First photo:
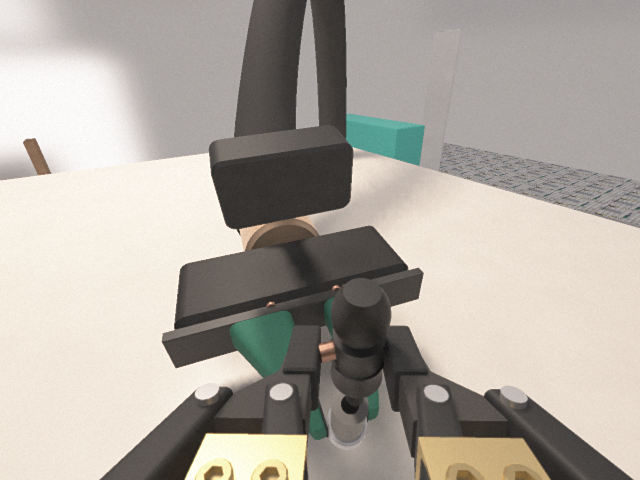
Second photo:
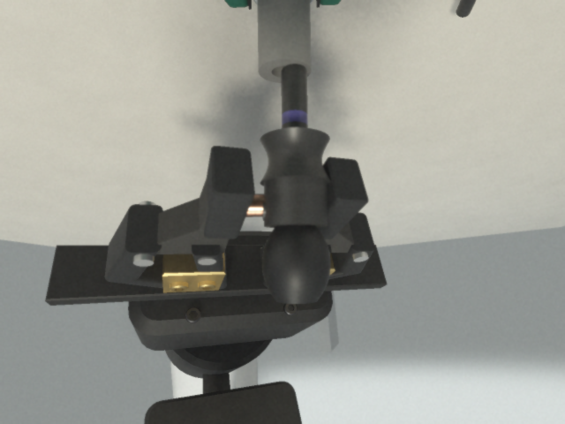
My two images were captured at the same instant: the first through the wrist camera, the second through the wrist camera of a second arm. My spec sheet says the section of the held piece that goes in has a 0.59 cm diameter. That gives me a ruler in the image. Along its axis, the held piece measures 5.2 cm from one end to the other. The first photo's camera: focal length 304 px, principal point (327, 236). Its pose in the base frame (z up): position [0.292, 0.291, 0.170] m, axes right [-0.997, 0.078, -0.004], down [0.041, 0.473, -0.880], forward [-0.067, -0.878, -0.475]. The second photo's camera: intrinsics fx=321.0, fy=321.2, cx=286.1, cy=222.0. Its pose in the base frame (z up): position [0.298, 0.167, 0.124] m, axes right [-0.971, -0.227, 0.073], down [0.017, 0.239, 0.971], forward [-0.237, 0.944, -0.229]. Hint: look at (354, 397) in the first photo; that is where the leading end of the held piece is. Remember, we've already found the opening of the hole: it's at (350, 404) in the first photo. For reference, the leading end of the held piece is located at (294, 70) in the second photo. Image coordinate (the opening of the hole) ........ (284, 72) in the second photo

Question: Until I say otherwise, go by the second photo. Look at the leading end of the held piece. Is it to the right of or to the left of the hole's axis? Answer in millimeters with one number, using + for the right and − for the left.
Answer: 2
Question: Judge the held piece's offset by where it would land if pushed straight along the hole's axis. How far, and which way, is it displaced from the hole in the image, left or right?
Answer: 2 mm right
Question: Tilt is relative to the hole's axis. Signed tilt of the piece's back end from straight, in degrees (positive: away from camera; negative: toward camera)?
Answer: -6°
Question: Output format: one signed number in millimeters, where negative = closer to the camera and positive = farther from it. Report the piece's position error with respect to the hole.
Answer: -1
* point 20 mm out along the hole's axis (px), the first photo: (354, 379)
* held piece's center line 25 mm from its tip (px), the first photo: (357, 356)
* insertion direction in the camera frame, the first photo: [-0.02, 0.73, 0.68]
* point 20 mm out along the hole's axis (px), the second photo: (285, 157)
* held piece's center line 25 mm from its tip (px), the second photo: (295, 177)
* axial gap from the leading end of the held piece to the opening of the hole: 0 mm
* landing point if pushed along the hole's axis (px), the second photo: (294, 69)
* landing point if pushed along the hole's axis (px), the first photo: (354, 397)
